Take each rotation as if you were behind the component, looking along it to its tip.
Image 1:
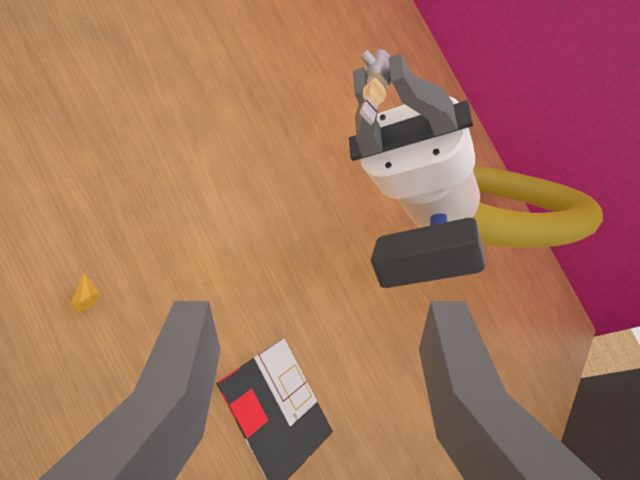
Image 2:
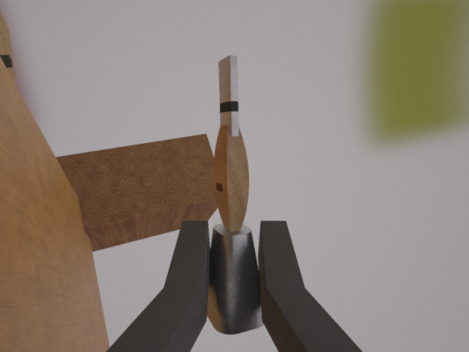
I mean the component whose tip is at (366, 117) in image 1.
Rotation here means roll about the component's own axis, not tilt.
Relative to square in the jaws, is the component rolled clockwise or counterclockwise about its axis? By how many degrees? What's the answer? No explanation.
22° clockwise
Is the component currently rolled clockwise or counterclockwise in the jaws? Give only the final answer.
Clockwise
